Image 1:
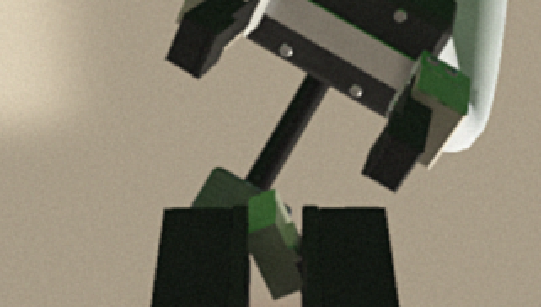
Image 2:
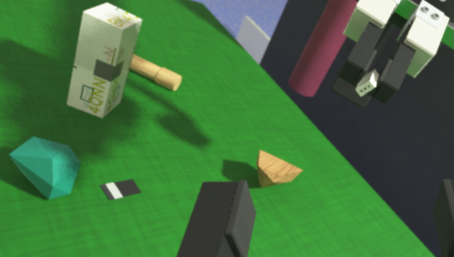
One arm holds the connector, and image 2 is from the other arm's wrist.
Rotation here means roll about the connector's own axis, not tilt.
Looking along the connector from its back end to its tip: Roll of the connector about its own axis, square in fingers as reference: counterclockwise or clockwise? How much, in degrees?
23° counterclockwise
